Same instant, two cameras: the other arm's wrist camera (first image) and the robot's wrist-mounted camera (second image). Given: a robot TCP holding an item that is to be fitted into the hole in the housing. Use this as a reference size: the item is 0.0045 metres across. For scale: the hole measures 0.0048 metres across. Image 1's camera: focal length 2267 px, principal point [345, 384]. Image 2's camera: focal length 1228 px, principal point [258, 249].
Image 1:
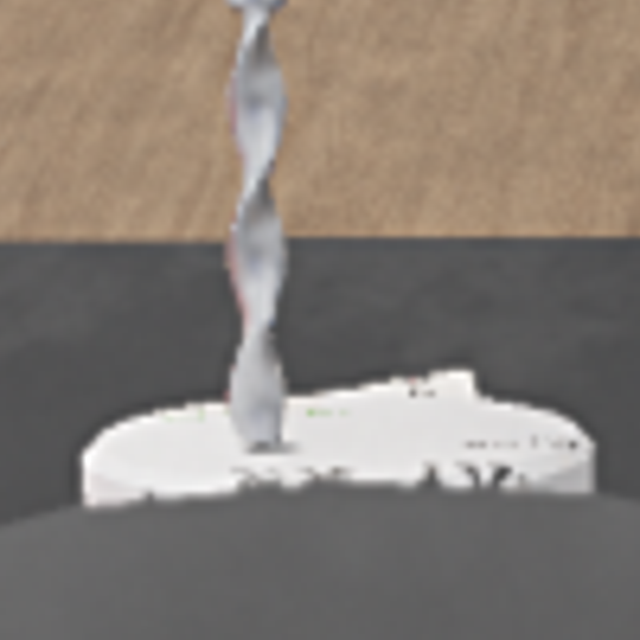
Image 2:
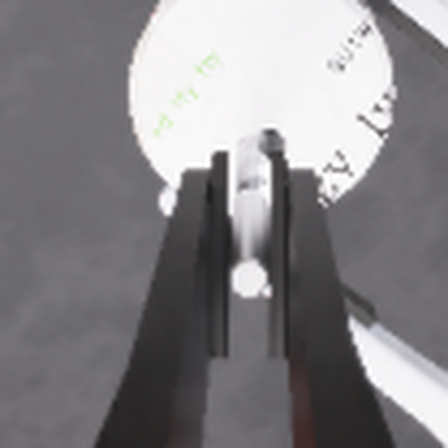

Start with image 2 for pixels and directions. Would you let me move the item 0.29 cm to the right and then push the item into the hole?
Yes. It's already straight, so go ahead.
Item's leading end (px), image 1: [257, 439]
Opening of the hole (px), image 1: [273, 447]
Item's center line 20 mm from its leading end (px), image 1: [256, 179]
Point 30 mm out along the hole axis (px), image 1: [263, 49]
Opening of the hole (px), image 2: [270, 144]
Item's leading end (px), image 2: [251, 141]
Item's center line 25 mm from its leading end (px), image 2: [250, 187]
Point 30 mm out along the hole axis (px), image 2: [271, 208]
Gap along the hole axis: 0.02 cm
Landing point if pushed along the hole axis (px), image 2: [251, 141]
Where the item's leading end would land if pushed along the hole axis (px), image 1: [257, 441]
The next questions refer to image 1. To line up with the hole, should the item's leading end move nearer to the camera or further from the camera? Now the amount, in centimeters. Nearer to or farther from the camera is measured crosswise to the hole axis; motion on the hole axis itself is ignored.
0.27 cm nearer
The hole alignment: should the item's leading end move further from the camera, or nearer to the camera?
Nearer
